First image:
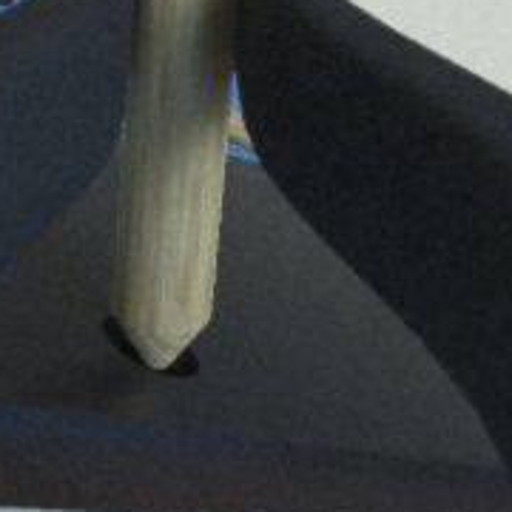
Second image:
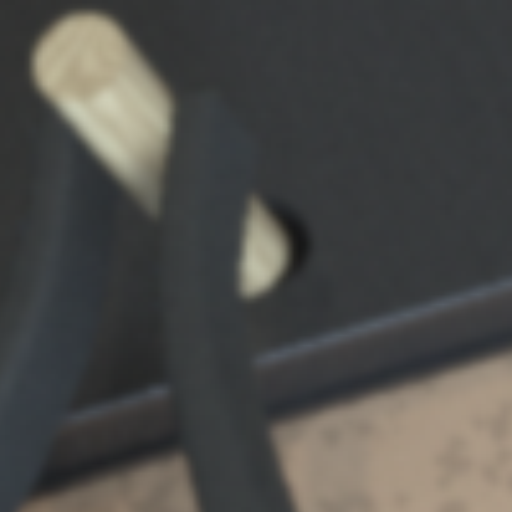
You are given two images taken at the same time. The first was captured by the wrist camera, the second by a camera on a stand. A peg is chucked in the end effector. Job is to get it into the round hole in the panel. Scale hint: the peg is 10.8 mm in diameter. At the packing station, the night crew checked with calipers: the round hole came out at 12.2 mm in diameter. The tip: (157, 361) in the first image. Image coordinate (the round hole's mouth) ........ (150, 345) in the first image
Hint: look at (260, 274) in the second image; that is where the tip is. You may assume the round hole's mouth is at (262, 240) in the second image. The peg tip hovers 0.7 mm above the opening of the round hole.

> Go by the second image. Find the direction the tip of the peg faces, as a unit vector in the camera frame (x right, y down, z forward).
[0.40, 0.48, 0.78]
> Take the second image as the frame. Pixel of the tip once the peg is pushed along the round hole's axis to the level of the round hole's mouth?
(259, 276)
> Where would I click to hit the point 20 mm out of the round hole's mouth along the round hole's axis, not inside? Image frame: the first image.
(228, 193)
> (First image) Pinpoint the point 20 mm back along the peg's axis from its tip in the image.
(170, 196)
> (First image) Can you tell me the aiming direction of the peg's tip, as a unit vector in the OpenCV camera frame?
[-0.06, 0.94, 0.34]
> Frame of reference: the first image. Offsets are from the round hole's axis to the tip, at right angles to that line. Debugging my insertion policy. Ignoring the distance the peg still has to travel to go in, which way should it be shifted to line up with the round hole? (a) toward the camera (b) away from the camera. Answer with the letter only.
b
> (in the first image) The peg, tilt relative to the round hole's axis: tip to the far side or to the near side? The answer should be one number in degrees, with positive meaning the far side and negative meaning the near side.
+10.1
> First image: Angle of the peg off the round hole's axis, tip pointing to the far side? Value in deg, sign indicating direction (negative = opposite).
+10.1
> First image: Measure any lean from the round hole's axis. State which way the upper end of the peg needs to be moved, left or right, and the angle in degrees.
Right, 19.5 degrees
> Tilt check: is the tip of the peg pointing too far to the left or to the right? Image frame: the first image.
right
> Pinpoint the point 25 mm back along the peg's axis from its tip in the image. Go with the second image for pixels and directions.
(193, 194)
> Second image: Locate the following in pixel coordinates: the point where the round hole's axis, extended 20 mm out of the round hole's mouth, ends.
(271, 167)
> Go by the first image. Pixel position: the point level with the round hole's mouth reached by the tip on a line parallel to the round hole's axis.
(154, 366)
